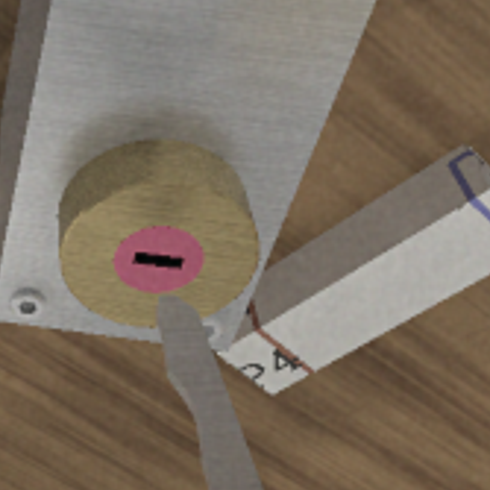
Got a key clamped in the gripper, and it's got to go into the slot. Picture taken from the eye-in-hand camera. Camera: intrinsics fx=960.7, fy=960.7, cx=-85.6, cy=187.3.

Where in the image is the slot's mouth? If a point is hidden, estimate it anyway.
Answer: [158, 260]

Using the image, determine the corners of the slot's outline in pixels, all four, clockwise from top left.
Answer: [135, 251], [184, 257], [180, 269], [132, 262]

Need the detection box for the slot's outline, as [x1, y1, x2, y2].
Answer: [132, 251, 184, 269]

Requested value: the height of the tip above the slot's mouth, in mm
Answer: 9.0 mm

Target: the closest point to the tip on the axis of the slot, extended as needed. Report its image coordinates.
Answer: [165, 304]

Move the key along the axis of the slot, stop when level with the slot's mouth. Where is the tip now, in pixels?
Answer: [158, 255]

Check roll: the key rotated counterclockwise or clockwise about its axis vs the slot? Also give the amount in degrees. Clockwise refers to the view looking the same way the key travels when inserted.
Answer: counterclockwise, 6°

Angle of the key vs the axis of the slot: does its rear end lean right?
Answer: yes

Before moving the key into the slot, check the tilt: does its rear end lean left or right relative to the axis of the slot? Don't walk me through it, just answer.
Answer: right

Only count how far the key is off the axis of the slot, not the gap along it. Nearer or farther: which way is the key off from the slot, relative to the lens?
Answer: Nearer

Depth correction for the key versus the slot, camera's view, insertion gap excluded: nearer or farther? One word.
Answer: farther

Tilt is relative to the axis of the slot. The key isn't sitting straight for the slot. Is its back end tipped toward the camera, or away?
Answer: Away

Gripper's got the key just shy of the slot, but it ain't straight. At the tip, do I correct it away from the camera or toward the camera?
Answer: Away

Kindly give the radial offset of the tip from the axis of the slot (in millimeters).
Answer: 0.9 mm
